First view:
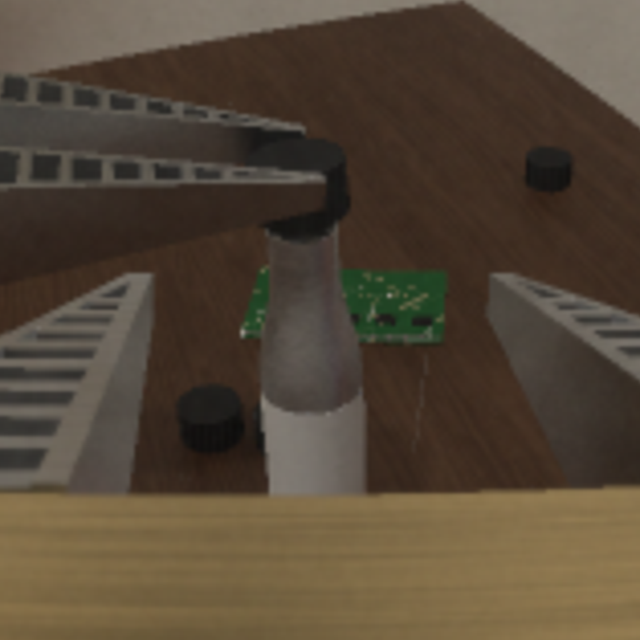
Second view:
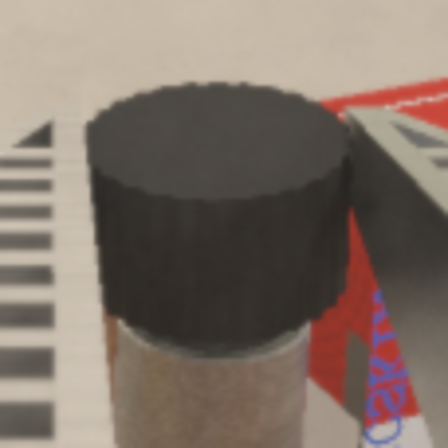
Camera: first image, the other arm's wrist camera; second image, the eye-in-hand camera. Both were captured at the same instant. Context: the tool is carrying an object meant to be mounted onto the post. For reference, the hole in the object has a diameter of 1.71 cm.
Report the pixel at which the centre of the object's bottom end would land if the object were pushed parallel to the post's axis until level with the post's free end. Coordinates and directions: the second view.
x=214, y=311
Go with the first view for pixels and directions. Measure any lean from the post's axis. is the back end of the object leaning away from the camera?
yes
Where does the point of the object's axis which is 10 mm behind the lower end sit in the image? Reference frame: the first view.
x=296, y=170
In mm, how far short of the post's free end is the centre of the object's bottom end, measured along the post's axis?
3.6 mm
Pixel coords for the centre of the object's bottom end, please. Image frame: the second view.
x=215, y=274
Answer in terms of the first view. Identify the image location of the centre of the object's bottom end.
x=301, y=210
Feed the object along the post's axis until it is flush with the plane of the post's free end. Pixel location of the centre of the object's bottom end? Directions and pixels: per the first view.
x=302, y=224
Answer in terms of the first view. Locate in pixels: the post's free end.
x=301, y=224
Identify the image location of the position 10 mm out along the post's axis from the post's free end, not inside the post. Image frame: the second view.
x=217, y=207
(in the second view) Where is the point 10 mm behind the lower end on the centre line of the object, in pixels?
x=215, y=169
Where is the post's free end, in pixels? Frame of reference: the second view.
x=213, y=312
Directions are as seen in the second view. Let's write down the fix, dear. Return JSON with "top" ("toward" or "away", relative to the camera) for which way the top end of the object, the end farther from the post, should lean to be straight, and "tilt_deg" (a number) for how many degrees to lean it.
{"top": "away", "tilt_deg": 3}
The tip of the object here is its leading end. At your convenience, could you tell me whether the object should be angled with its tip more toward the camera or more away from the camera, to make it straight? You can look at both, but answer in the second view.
Toward
